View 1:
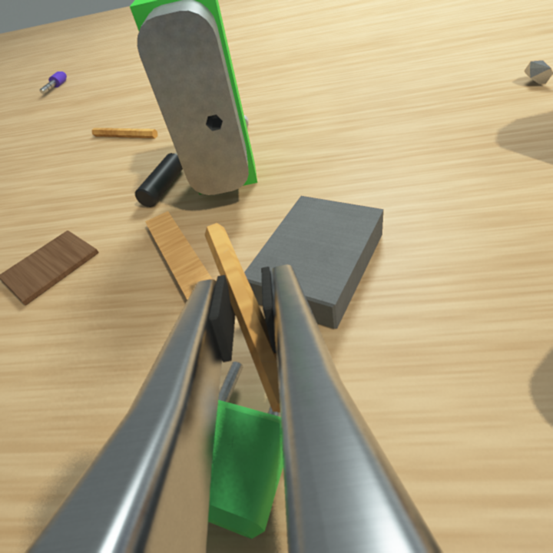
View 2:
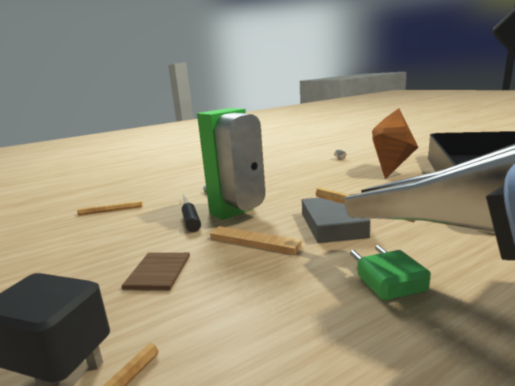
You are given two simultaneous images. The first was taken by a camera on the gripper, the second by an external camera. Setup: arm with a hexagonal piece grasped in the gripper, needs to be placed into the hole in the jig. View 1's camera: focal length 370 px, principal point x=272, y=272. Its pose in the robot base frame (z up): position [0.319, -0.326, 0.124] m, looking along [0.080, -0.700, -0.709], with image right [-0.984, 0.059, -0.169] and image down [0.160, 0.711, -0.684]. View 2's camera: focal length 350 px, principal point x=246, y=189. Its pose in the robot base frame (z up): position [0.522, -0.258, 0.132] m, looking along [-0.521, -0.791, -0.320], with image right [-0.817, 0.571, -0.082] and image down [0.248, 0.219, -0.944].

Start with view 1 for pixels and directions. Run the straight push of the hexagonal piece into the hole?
Not yet. Tilt the hexagonal piece's back end 15.5° left, pivoting on its tip. Shift the hexagonal piece 0.8 mm left and 7.0 mm towards the camera. Then push it straight in.
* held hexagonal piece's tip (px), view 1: x=214, y=231
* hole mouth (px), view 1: x=214, y=122
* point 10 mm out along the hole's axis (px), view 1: x=214, y=131
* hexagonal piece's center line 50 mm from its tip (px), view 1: x=262, y=347
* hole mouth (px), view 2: x=254, y=166
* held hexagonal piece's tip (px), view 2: x=317, y=191
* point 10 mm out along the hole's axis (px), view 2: x=261, y=168
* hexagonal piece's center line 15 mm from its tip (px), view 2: x=337, y=196
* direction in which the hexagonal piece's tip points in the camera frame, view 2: [-0.79, -0.23, 0.57]
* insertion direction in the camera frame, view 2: [-0.61, -0.21, 0.77]
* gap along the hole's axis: 74.8 mm
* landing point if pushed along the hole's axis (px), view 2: x=253, y=174
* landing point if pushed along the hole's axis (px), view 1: x=215, y=137
